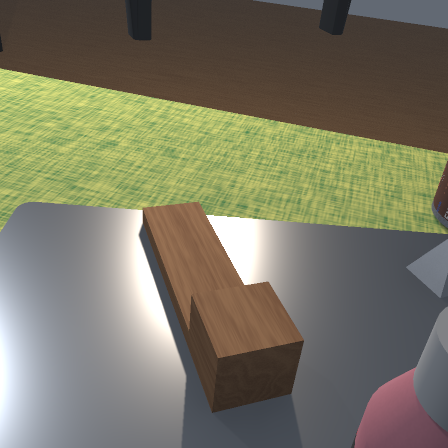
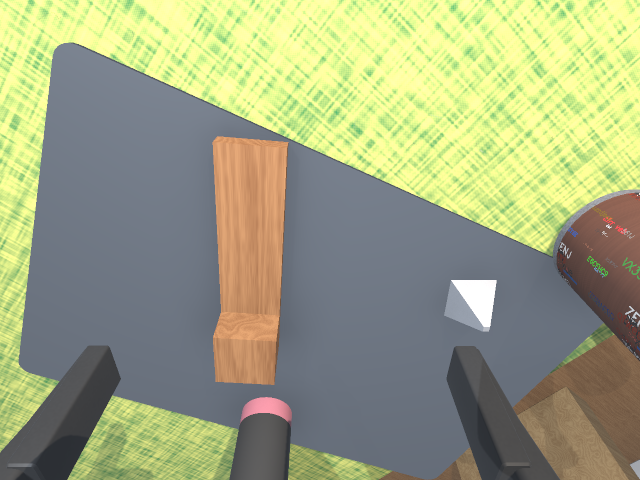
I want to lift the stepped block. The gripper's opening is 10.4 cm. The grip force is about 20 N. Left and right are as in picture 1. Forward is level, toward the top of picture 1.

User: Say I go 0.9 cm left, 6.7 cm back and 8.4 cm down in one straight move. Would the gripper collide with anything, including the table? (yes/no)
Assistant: no
